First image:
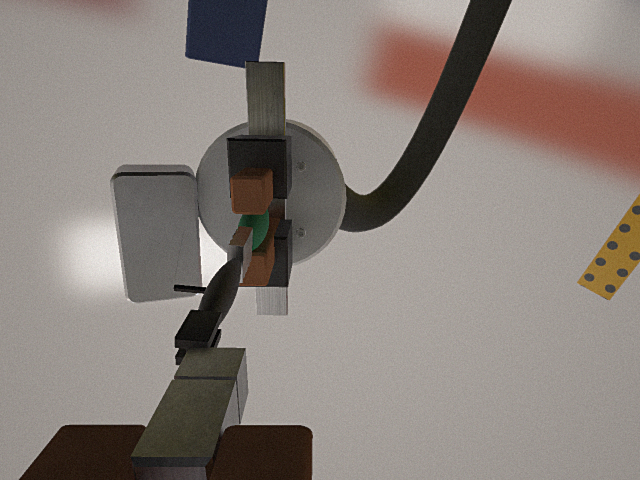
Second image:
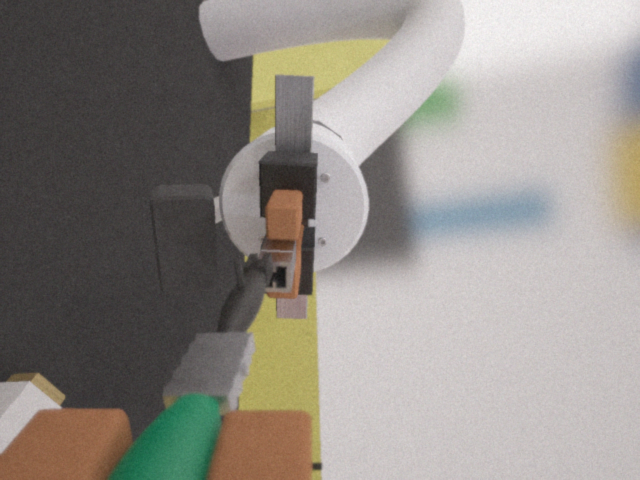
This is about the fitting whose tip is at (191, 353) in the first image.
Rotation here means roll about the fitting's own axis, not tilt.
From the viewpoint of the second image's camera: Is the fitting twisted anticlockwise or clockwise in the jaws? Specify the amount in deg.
5° anticlockwise

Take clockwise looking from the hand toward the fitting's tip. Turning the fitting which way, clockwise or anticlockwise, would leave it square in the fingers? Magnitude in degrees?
5° clockwise
